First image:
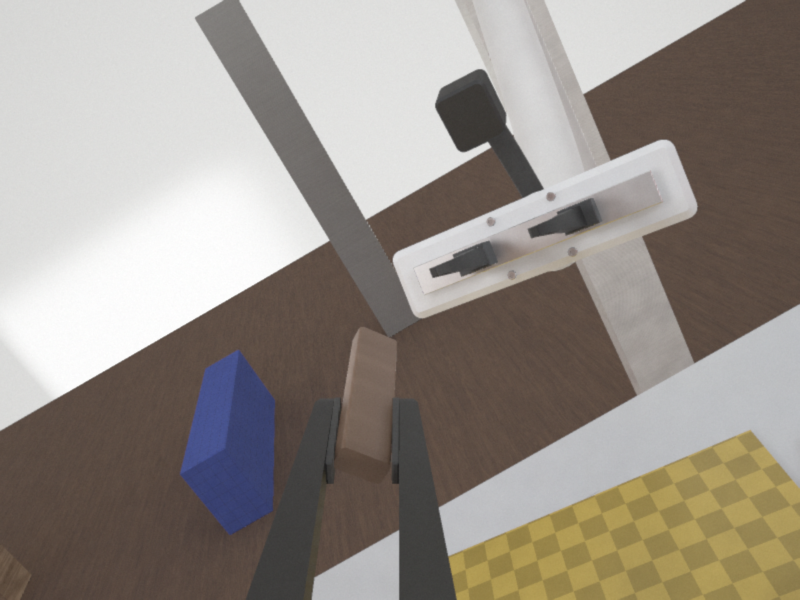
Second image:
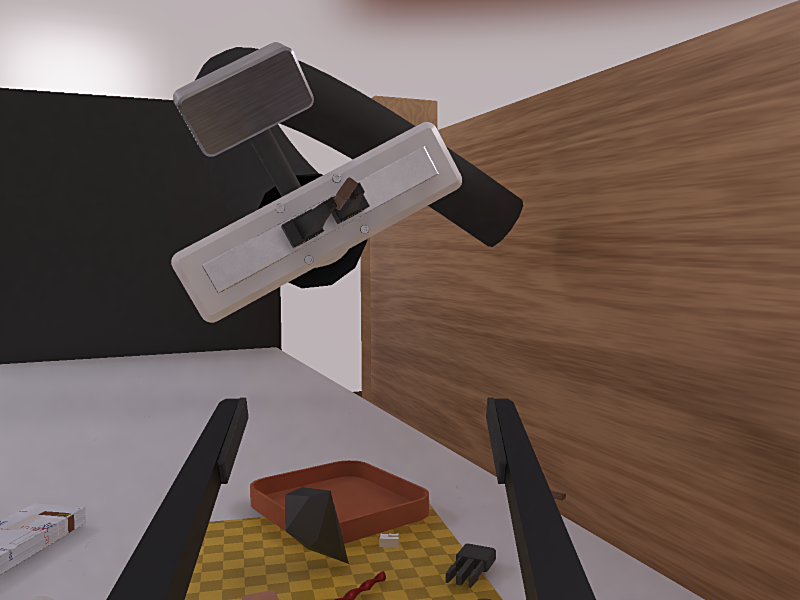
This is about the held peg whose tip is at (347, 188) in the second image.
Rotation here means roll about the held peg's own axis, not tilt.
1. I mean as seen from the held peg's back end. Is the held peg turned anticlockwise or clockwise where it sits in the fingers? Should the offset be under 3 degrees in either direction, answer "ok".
Clockwise
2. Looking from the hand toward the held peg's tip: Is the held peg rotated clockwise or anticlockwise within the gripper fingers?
Clockwise
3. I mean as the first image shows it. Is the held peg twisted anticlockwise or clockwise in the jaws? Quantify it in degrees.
25.7 degrees clockwise
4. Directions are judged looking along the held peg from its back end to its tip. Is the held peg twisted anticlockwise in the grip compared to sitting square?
No
